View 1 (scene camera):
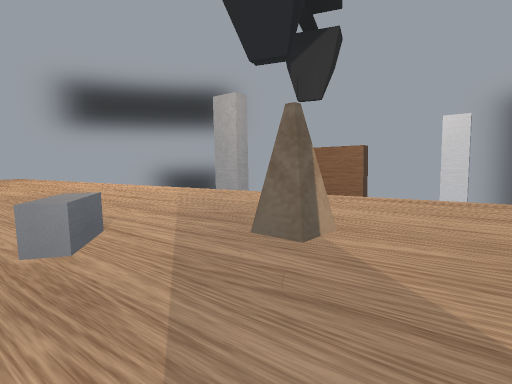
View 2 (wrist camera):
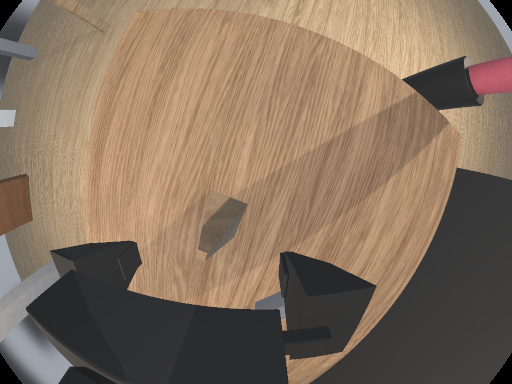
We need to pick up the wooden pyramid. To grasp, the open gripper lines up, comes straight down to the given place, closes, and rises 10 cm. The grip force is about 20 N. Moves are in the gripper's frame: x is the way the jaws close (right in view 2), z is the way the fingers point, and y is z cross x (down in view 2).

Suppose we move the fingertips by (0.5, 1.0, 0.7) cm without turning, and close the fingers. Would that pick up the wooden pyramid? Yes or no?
No
